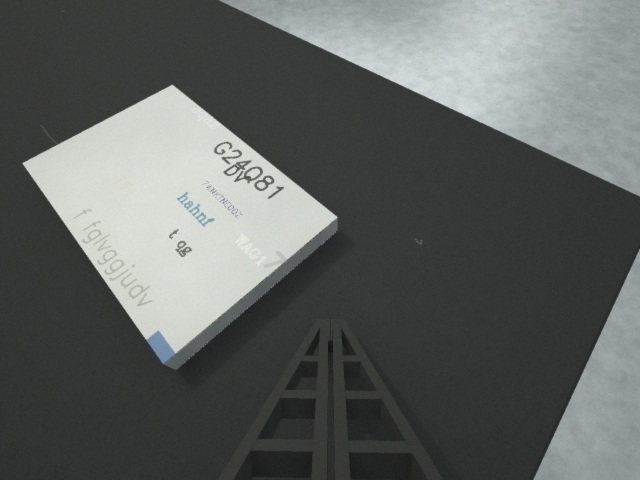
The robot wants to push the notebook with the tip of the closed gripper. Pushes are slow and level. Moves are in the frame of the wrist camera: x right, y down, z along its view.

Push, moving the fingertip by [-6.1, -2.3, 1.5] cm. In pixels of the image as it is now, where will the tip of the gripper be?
[200, 268]

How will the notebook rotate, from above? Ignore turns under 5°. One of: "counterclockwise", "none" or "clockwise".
clockwise
